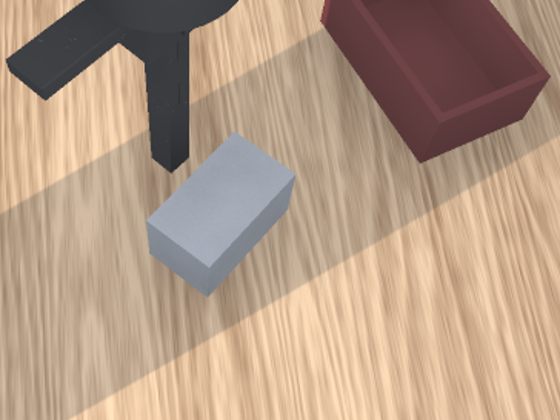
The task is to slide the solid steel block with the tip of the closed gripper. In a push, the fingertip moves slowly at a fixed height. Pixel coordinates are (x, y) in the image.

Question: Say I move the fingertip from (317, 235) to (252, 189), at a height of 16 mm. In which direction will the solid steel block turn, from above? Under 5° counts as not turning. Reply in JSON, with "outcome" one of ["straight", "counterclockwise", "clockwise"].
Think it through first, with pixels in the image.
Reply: In the image, it goes mostly left.
The center of mass is at (220, 214).
The push's line passes above the center of mass.
Pushing left, above the center of mass, turns it counterclockwise.
Answer: {"outcome": "counterclockwise"}
